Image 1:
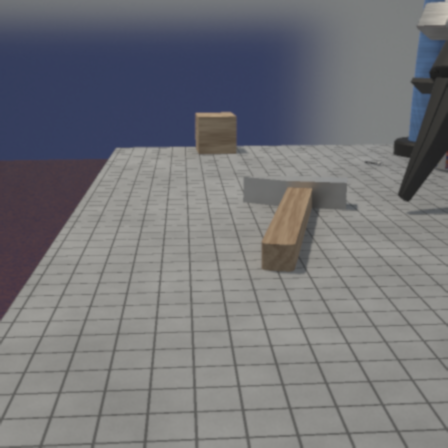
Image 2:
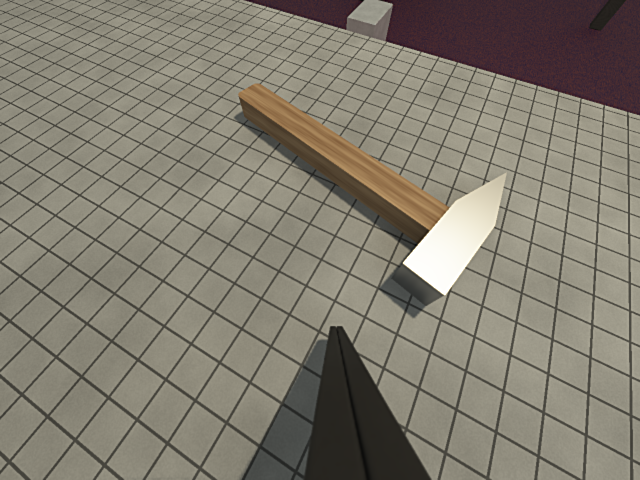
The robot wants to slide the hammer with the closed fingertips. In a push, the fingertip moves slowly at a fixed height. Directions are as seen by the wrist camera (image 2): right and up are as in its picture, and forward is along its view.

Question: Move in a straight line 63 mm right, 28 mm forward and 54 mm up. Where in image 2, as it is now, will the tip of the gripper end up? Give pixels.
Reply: (435, 232)

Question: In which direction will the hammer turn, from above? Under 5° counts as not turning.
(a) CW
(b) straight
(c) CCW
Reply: b

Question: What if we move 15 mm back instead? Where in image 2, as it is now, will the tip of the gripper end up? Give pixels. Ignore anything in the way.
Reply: (337, 347)
